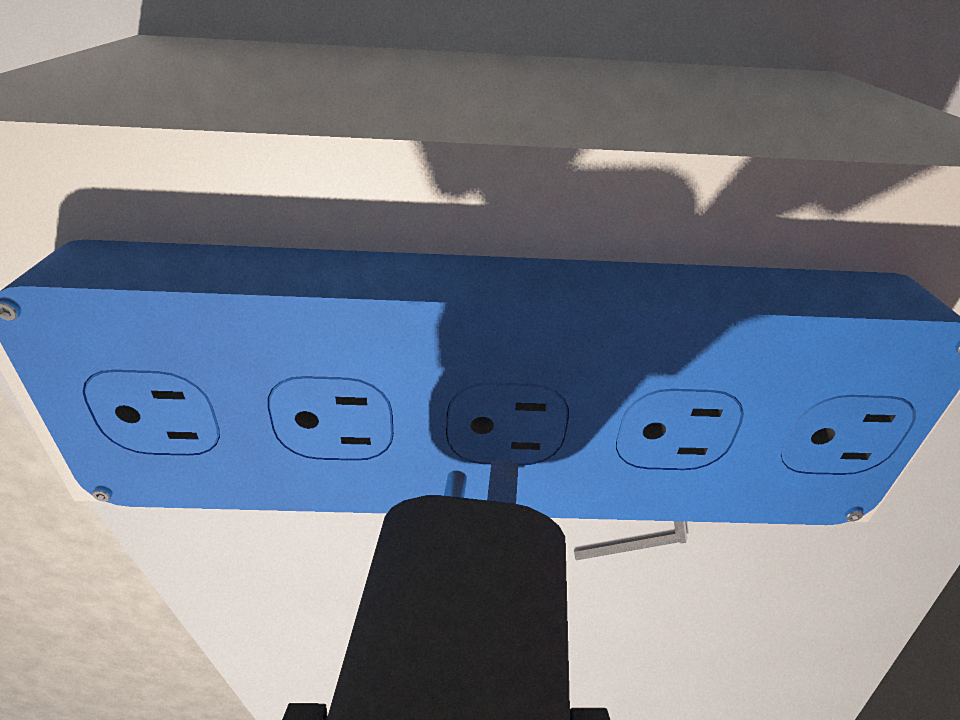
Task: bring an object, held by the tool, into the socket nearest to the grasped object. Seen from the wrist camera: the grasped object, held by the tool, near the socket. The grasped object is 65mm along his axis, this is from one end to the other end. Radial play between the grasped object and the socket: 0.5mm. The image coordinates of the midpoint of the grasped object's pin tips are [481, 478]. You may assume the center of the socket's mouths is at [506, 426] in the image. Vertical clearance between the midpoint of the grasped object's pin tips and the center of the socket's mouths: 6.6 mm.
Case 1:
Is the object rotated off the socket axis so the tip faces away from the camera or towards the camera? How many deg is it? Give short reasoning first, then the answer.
Tip at [481, 478]
50 mm back along its center line: [453, 700]
If it were straight, that would be at [484, 701]
The difference has a component of 0.1 px towards the camera
At about 2.66 px/mm, that's 0.1 / 2.66 = 0.0 mm
Its back end leans asin(0.0 / 50) = 0° that way
Answer: 0°
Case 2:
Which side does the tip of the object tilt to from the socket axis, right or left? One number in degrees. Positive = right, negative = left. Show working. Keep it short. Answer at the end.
Tip at [481, 478]
50 mm back along its center line: [453, 700]
If it were straight, that would be at [484, 701]
The difference has a component of 30.5 px left
At about 5.86 px/mm, that's 30.5 / 5.86 = 5.2 mm
Its back end leans asin(5.2 / 50) = 6° that way, so its tip points right
Answer: 6
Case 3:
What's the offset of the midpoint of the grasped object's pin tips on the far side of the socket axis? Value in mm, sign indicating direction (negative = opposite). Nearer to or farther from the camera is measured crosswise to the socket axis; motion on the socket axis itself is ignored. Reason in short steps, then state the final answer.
Tip at [481, 478], socket at [506, 426]
Gap along the axis ≈ 6.6 mm
Pushed straight in, it lands at [481, 458]
Its miss has a component of 31.0 px away from the camera
Scale that way ≈ 2.94 px/mm
Offset = 31.0 / 2.94 = 10.5 mm
Answer: 10.5
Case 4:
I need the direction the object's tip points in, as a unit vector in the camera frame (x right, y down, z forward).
[0.10, -0.59, 0.80]
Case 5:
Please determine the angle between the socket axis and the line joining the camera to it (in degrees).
43°
